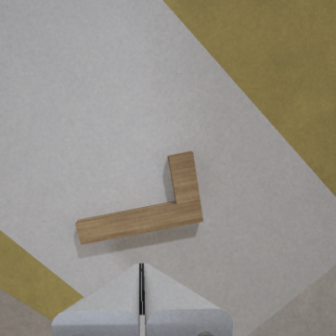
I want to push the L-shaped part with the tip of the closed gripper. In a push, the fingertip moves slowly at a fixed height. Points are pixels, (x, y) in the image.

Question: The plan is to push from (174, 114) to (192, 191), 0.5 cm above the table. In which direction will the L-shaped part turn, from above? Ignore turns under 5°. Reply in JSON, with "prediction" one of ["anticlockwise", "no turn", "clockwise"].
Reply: {"prediction": "clockwise"}
